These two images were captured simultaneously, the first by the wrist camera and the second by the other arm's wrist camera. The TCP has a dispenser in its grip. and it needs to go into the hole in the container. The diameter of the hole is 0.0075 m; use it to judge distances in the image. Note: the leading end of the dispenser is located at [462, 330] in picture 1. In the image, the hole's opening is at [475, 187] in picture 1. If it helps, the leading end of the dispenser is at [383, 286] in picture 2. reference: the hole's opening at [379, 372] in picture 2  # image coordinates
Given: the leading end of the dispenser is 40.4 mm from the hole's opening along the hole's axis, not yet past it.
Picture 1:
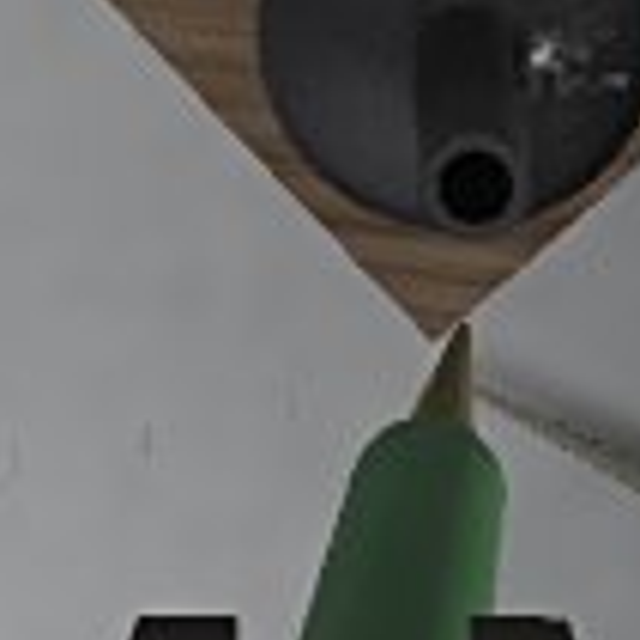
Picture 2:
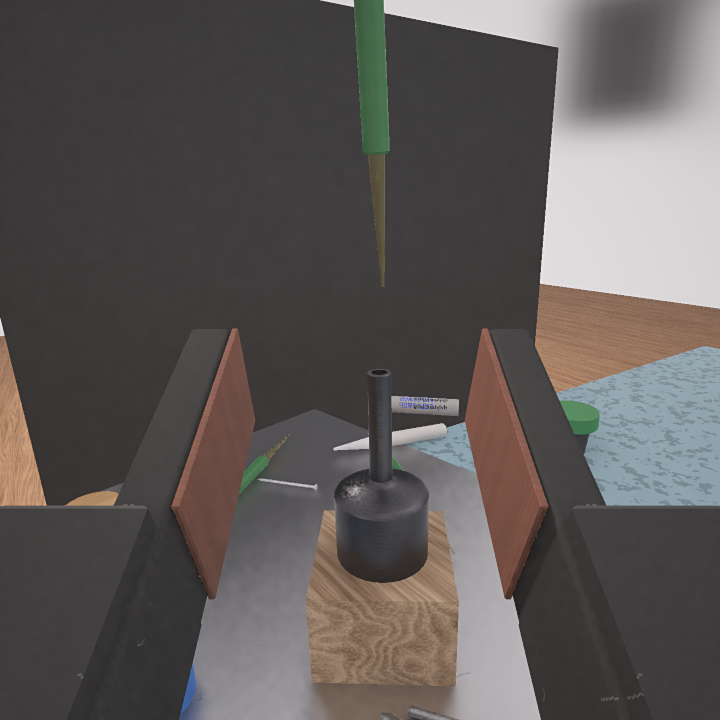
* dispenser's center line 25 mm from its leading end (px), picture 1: [449, 394]
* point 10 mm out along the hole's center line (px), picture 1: [478, 216]
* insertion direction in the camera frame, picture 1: [0.00, -0.28, 0.96]
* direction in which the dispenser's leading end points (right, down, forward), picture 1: [0.07, -0.16, 0.98]
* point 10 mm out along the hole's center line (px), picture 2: [378, 351]
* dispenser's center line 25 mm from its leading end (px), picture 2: [380, 229]
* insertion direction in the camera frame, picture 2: [0.03, 0.95, 0.30]
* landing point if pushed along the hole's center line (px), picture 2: [384, 372]
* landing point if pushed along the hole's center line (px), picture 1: [452, 198]
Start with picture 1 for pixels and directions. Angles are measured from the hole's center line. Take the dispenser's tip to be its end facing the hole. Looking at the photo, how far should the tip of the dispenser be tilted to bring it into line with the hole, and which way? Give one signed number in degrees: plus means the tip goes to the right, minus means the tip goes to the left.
-3°
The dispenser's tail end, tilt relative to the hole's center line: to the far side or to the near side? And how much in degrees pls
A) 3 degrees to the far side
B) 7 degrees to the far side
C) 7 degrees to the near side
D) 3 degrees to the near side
C
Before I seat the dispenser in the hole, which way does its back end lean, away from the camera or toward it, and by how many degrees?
Toward the camera, by 7 degrees.
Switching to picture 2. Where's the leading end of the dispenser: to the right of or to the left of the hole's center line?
right
